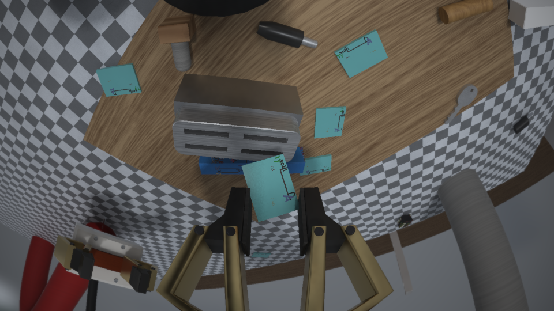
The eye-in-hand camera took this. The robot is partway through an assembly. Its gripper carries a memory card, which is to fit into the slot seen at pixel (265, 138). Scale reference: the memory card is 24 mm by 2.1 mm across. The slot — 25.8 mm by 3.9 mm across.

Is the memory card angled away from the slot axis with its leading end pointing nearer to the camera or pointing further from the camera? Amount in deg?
31 deg nearer
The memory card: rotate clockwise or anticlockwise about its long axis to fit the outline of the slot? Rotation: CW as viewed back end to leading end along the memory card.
clockwise
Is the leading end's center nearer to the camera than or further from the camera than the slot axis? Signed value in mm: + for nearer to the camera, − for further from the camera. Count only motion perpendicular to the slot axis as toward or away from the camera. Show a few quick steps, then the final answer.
Leading end at (262, 159), slot at (265, 138)
Gap along the axis ≈ 12.5 mm
Pushed straight in, it lands at (261, 143)
Its miss has a component of 4.6 px further from the camera
Scale that way ≈ 1.19 px/mm
Offset = 4.6 / 1.19 = 3.9 mm
Final answer: -3.9
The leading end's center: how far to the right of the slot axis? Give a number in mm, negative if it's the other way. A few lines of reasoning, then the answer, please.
Leading end at (262, 159), slot at (265, 138)
Gap along the axis ≈ 12.5 mm
Pushed straight in, it lands at (261, 143)
Its miss has a component of 4.7 px to the left
Scale that way ≈ 1.72 px/mm
Offset = 4.7 / 1.72 = 2.7 mm
Final answer: -2.7
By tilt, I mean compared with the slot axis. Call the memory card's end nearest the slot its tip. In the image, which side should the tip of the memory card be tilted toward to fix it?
Right
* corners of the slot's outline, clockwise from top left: (244, 134), (288, 138), (286, 143), (243, 138)
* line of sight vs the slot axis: 46 deg
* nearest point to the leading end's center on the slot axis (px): (267, 155)
